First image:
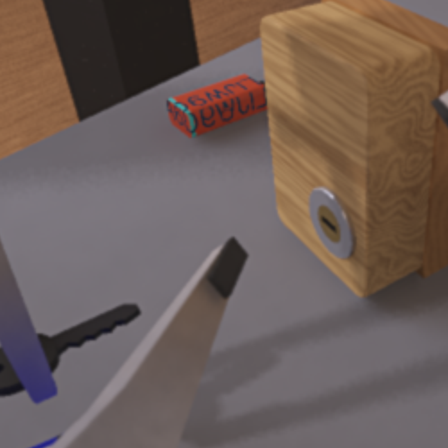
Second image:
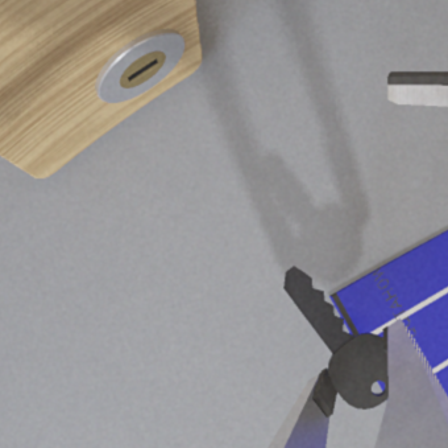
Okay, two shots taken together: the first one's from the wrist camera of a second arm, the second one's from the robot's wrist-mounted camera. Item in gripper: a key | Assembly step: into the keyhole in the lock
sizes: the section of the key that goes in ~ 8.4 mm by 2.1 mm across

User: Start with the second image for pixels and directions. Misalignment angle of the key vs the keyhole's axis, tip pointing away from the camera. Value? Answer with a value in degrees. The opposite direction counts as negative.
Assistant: 0
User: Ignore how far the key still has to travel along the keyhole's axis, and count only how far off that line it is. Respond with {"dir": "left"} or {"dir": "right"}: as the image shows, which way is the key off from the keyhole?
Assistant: {"dir": "right"}
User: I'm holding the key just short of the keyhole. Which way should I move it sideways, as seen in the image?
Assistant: Left.
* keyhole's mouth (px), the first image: (329, 224)
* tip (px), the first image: (139, 309)
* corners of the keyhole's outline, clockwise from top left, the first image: (321, 214), (336, 227), (336, 234), (321, 220)
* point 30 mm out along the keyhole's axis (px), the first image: (253, 258)
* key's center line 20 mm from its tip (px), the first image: (69, 341)
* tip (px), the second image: (289, 268)
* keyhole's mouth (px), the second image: (142, 69)
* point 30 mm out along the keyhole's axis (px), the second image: (200, 151)
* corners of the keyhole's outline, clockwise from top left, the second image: (127, 77), (156, 58), (158, 62), (129, 81)
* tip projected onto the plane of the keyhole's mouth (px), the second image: (144, 66)
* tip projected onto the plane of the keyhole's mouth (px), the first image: (330, 222)
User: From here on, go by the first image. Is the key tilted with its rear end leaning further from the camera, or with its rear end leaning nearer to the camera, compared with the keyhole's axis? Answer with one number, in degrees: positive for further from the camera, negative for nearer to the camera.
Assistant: 0
